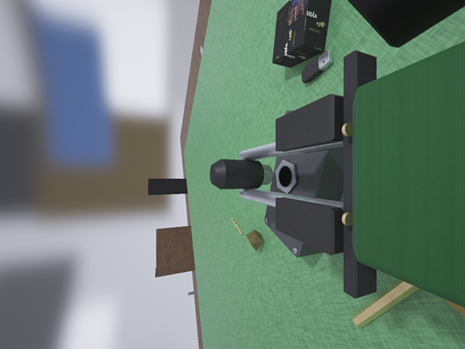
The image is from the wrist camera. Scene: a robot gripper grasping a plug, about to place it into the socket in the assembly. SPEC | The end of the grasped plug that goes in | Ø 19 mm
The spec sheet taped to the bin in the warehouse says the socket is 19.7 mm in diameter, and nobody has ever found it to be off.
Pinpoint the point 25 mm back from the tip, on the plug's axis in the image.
[245, 174]
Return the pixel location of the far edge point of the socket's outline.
[278, 176]
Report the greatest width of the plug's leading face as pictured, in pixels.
14
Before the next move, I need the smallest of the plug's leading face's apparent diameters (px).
8
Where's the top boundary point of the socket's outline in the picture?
[285, 166]
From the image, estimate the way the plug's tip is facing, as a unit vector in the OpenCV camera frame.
[0.92, 0.01, 0.39]
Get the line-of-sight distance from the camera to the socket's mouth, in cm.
19.3 cm
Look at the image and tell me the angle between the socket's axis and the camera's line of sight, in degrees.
53
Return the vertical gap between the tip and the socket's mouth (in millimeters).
15.9
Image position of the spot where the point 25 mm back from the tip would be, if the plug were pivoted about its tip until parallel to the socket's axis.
[245, 174]
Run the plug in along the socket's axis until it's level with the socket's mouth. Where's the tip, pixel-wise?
[283, 174]
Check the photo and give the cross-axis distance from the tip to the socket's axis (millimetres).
3.1
